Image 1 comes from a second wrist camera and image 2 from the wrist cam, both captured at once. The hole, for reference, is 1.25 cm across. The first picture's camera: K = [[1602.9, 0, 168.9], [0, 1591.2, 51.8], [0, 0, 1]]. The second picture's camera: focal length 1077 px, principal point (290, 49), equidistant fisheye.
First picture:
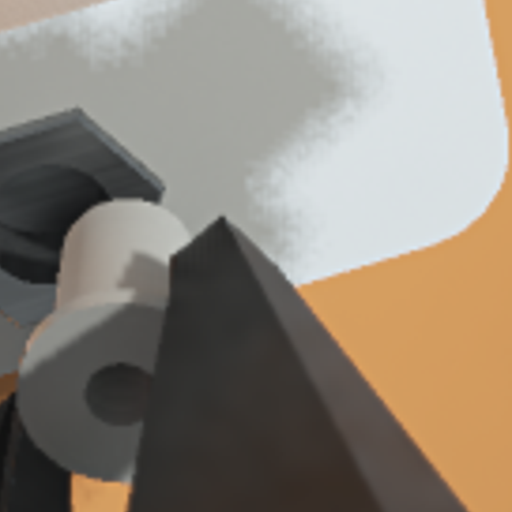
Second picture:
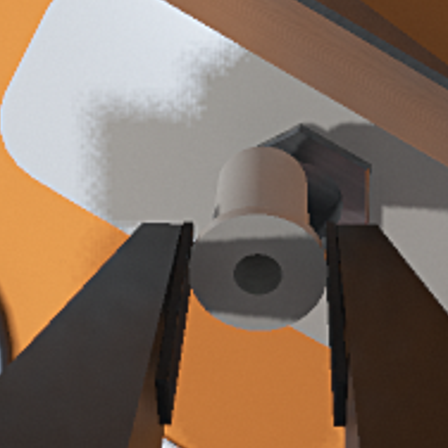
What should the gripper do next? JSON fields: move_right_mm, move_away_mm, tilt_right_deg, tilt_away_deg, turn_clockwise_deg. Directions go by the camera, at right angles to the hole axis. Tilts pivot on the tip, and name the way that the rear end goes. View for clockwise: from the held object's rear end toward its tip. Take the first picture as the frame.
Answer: {"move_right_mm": -6.3, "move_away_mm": -1.9, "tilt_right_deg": 9, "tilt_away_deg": 2, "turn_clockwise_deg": 0}
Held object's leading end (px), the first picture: (128, 259)
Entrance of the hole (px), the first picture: (49, 225)
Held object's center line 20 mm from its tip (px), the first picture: (122, 377)
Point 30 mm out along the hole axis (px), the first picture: (83, 399)
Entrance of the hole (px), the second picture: (298, 203)
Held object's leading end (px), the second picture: (262, 186)
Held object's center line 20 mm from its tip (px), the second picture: (258, 263)
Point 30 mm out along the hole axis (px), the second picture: (271, 299)
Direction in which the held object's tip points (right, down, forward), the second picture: [0.00, -0.35, 0.94]
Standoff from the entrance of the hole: 6.6 mm
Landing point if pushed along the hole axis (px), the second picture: (268, 169)
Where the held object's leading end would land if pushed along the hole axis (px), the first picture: (119, 227)
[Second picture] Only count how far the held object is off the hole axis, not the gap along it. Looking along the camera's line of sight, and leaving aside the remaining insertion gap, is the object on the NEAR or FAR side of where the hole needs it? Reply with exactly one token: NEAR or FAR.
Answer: NEAR
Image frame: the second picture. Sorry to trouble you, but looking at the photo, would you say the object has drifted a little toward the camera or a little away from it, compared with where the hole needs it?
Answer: toward
